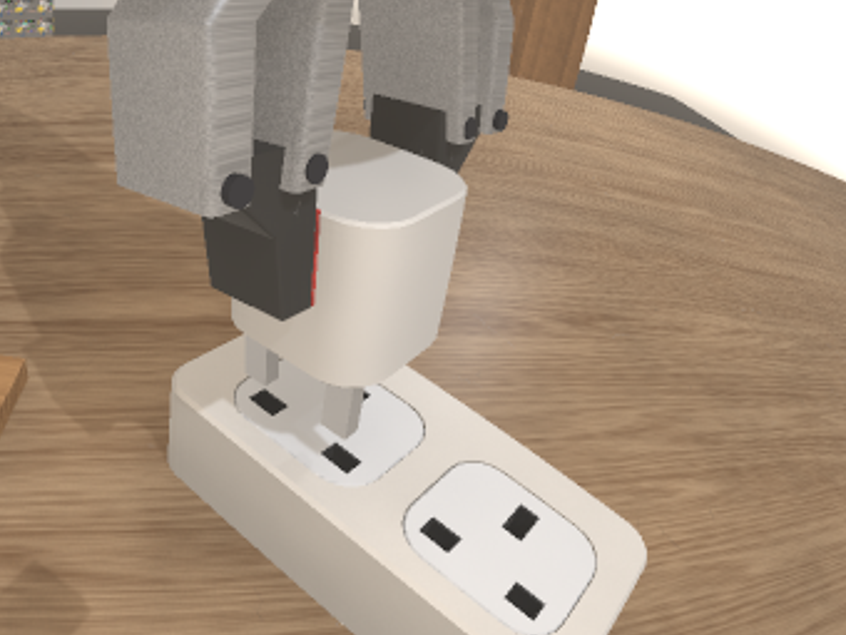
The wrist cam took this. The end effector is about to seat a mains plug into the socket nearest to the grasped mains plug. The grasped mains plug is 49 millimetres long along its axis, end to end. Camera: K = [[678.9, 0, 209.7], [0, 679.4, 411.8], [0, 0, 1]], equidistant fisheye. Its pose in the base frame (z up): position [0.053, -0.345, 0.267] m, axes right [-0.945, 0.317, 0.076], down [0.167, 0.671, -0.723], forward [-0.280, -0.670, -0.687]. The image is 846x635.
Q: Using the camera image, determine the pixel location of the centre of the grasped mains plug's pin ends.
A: (327, 381)
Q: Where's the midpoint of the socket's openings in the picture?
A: (330, 410)
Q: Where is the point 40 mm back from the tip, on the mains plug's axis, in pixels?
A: (346, 215)
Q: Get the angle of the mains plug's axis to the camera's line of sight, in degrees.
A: 50°
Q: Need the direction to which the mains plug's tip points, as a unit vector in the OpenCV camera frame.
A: [0.02, 0.72, 0.69]
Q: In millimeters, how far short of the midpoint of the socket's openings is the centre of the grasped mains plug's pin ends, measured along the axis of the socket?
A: 10.0 mm
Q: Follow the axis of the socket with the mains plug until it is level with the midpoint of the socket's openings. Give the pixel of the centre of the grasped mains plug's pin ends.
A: (319, 415)
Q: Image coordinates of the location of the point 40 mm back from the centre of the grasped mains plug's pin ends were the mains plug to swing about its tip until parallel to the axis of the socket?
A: (366, 217)
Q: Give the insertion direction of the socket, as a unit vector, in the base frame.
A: [0.00, 0.00, -1.00]
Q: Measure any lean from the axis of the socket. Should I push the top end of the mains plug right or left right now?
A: Right
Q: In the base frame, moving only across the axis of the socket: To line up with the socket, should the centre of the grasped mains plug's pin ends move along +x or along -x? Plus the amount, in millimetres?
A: -x, 3.3 mm
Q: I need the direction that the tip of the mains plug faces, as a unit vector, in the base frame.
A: [-0.09, 0.03, -1.00]
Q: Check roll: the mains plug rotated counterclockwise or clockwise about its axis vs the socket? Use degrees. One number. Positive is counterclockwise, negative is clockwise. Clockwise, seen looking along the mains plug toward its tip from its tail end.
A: 0
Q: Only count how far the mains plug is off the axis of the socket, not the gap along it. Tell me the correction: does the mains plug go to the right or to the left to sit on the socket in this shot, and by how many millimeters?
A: To the right, 2.3 millimeters
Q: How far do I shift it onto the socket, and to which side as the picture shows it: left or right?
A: 2.3 mm to the right
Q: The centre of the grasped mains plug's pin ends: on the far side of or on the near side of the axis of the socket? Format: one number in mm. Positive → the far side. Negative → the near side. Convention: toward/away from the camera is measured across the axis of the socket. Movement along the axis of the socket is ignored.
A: -2.4
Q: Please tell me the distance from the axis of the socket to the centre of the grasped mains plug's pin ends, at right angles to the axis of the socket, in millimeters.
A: 3.3 mm
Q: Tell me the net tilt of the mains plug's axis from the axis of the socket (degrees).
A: 5°
